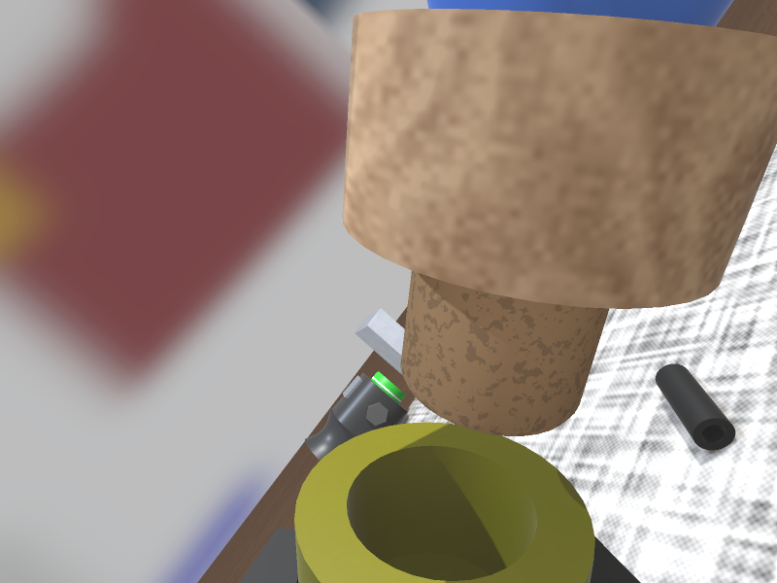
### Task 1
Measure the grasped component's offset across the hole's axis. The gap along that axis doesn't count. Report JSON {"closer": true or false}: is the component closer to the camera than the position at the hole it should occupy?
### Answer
{"closer": false}
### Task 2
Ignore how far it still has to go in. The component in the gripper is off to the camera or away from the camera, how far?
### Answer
Away from the camera, 5.1 mm.
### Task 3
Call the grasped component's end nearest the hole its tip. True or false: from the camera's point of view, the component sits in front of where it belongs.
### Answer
False
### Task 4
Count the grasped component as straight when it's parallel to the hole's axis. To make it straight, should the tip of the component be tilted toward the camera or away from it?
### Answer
The tip should be tilted 6° toward the camera.
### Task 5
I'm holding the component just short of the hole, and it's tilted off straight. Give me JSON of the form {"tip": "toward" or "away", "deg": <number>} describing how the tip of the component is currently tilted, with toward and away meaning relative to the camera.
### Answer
{"tip": "away", "deg": 6}
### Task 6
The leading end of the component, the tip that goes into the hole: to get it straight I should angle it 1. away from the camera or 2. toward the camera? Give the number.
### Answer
2
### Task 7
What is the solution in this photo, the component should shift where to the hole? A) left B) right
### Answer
A
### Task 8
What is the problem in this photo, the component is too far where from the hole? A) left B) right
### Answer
B
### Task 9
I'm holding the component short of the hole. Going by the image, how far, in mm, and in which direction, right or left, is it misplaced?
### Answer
4.0 mm, right
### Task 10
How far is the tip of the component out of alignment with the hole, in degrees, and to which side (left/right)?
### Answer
6 degrees, left
